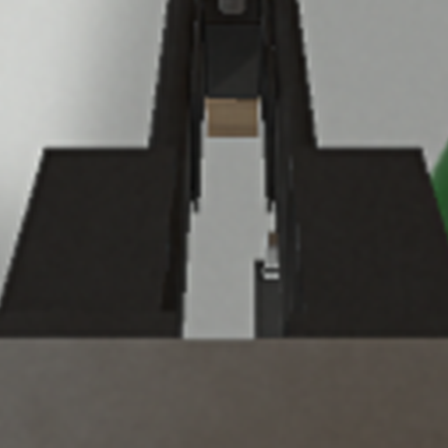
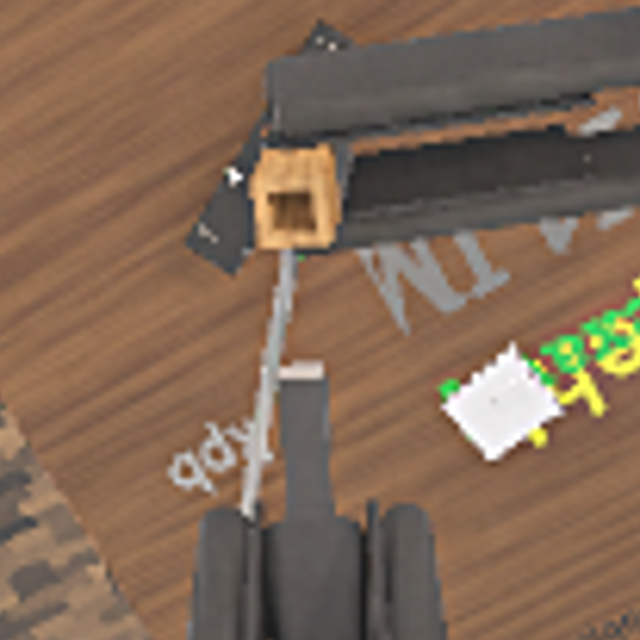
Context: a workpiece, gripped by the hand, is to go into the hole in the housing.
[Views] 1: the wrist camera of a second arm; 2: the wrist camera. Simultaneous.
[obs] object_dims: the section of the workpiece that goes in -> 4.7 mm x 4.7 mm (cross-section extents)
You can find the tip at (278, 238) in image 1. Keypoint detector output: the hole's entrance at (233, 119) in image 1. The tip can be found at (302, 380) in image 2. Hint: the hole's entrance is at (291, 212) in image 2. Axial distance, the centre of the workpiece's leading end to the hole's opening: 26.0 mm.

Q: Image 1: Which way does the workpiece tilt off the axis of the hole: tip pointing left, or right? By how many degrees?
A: 2.7° right
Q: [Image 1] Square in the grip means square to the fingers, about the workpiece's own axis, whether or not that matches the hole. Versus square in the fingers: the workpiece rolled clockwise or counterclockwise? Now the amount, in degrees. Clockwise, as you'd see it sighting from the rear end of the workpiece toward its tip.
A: Unclear from this view: somewhere between 11.0° clockwise and 27.0° counterclockwise. I'd look again from closer, or from another side.
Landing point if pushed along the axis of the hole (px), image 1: (282, 134)
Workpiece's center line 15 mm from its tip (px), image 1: (272, 300)
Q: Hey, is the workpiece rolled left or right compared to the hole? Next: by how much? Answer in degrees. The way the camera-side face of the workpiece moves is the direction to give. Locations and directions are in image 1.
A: Can't tell exactly from this view: somewhere between 26.0° left and 12.0° right. A closer look or another angle would help.
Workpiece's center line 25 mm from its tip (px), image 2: (309, 490)
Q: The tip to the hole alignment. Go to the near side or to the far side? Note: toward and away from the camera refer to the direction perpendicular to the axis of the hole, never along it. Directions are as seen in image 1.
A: Far side
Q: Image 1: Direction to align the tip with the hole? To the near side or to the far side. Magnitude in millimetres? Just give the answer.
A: 3.5 mm to the far side
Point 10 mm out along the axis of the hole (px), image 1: (233, 160)
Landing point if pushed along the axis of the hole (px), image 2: (329, 273)
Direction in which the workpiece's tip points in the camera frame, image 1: [0.05, -0.86, -0.51]
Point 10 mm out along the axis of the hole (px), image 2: (280, 249)
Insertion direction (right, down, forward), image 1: [0.00, -0.77, -0.64]
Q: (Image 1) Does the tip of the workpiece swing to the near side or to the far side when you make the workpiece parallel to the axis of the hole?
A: Near side
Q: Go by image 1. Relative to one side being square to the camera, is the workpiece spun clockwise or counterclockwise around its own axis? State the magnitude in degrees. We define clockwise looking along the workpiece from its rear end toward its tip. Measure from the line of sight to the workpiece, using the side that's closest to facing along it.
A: Hard to tell from this view: somewhere between 35.0° clockwise and 7.0° counterclockwise. A closer look or another angle would help.
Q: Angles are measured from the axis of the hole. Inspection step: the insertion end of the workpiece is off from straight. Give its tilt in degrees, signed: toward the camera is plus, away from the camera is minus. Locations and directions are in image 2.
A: -5.9°
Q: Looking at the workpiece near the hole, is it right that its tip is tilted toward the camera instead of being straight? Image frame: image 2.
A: No
